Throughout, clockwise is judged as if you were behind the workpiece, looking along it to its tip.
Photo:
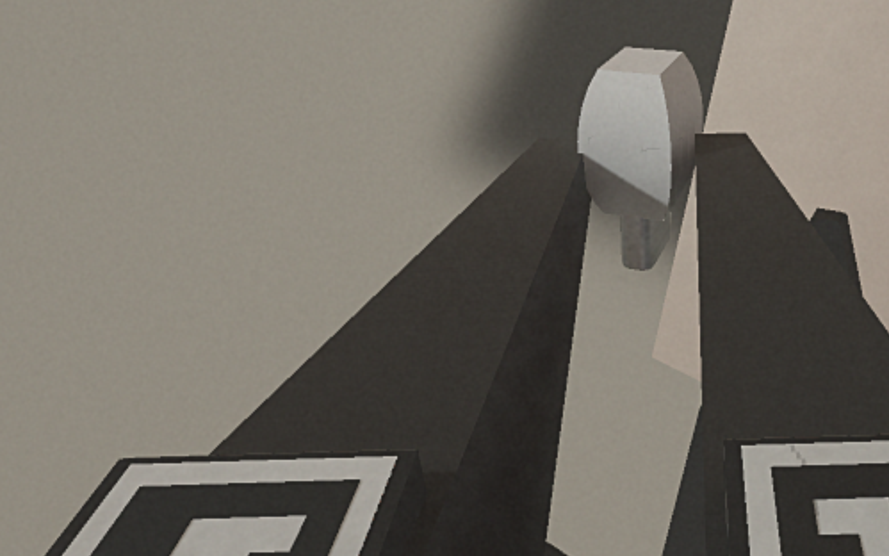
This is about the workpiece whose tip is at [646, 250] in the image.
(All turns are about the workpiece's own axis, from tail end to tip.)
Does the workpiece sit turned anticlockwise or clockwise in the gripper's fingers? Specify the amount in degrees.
17° clockwise
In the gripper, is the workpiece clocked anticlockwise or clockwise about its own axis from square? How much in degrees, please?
17° clockwise
